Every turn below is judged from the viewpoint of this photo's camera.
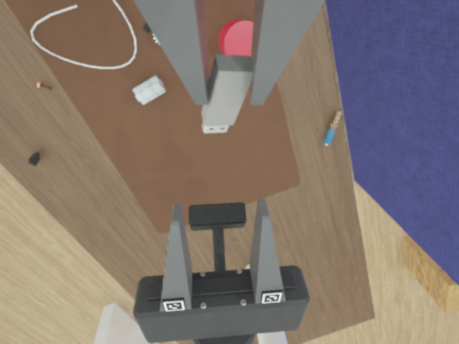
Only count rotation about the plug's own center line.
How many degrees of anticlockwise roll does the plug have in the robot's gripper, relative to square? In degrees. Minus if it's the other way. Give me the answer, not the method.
12
